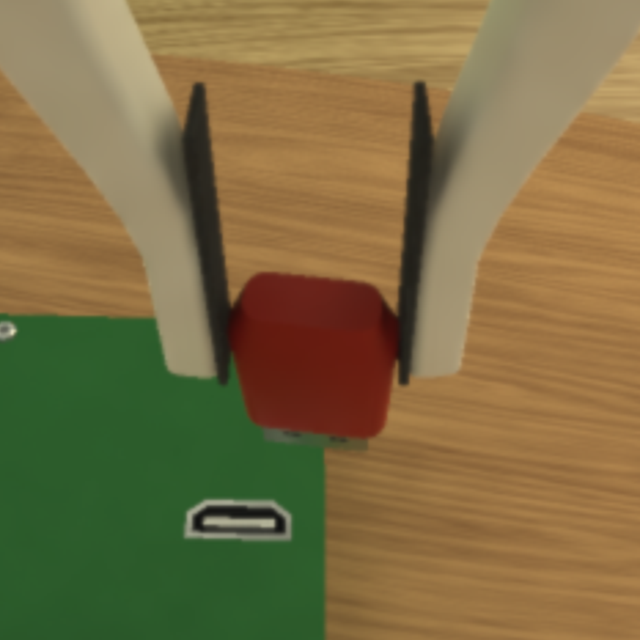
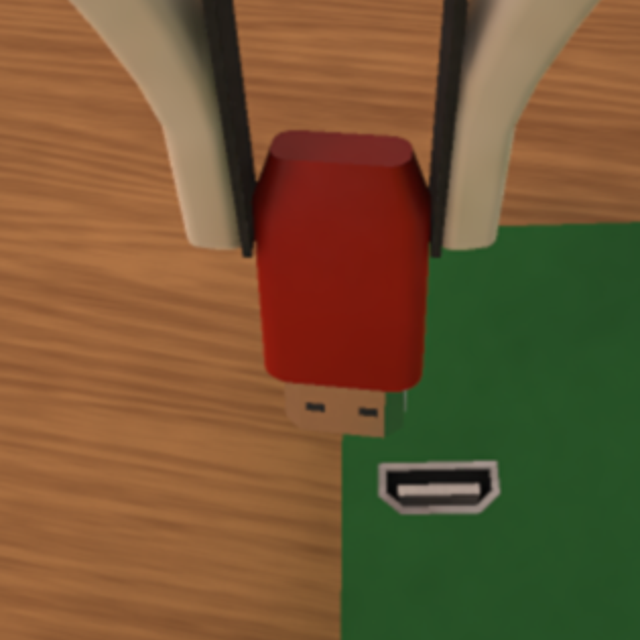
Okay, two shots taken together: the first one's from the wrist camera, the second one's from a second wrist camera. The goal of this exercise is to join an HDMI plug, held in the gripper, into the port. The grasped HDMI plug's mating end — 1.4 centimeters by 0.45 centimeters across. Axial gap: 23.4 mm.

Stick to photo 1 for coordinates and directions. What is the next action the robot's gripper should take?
Swing the HDMI plug's top 3° right and 18° away from the camera, pivoting on its tip. Turn it 7° counterclockwise, as seen from its top. Move the HDMI plug 11.8 mm left. Then slide it straight in.
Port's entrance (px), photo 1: (238, 519)
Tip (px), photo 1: (317, 431)
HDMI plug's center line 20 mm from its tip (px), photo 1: (315, 374)
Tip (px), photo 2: (344, 420)
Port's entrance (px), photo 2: (438, 487)
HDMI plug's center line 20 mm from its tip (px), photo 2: (343, 292)
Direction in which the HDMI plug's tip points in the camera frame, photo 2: [0.00, 0.83, 0.55]
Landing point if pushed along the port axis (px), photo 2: (354, 490)
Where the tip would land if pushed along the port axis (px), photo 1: (313, 520)
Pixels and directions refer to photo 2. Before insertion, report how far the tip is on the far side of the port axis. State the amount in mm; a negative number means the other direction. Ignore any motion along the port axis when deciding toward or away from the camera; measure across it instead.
-0.1
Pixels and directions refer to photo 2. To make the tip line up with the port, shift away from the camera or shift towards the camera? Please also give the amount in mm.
0.1 mm away
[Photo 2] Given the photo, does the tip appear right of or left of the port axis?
Left
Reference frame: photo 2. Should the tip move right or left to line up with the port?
Right
